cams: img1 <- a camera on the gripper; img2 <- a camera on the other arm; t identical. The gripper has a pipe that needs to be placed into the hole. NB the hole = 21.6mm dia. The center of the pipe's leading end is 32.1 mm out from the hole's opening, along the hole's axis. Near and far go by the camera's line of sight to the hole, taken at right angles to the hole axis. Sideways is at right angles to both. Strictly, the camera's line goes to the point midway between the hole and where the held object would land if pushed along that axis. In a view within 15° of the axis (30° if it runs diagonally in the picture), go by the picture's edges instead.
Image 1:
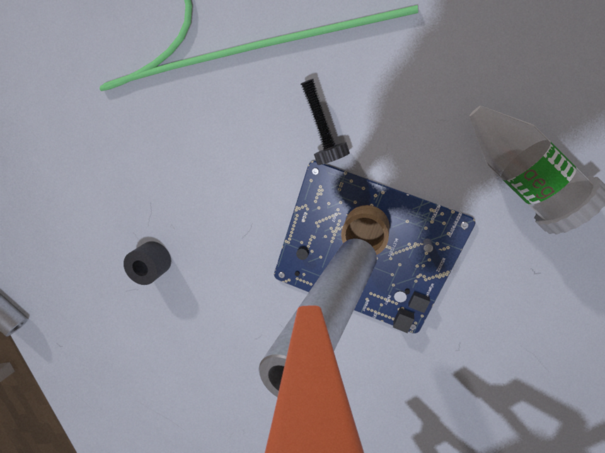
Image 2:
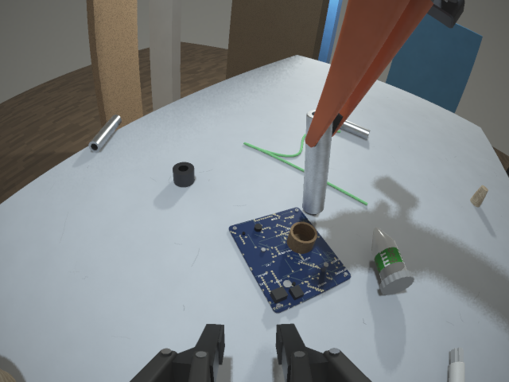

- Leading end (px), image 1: x=357, y=256
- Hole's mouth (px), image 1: x=364, y=235
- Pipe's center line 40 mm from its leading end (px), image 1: x=331, y=301
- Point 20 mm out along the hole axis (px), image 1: x=361, y=249
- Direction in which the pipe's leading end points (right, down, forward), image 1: [0.38, -0.39, 0.84]
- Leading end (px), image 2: x=313, y=206
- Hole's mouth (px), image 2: x=303, y=232
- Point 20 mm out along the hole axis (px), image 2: x=309, y=217
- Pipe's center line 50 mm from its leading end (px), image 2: x=317, y=156
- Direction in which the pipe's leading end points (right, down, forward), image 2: [0.07, 0.79, 0.61]
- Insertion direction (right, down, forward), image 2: [-0.10, 0.75, 0.65]
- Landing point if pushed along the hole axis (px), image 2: x=304, y=231
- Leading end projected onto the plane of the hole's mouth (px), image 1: x=363, y=233
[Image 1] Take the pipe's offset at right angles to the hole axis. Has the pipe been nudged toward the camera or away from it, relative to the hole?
Toward it
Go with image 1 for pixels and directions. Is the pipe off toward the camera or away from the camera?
toward the camera
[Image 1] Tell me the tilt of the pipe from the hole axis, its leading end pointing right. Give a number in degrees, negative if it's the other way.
8
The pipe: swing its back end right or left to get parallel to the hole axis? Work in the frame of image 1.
Right
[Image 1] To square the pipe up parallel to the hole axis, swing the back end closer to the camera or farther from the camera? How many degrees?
Closer, 6°
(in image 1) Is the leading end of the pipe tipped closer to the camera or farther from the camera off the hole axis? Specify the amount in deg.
Closer, 6°
